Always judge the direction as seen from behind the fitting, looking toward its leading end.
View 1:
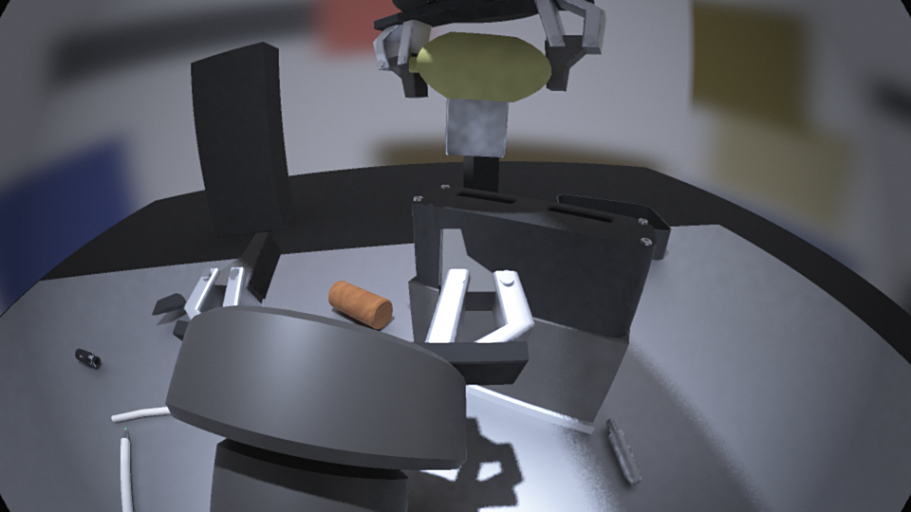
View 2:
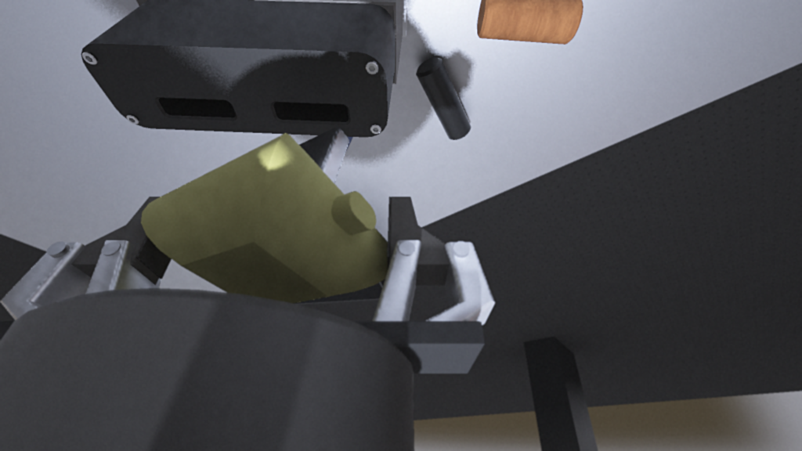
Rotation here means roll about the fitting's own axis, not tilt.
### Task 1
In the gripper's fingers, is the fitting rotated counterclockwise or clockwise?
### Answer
Counterclockwise
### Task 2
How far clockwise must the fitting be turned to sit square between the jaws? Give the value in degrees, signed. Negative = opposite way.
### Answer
30
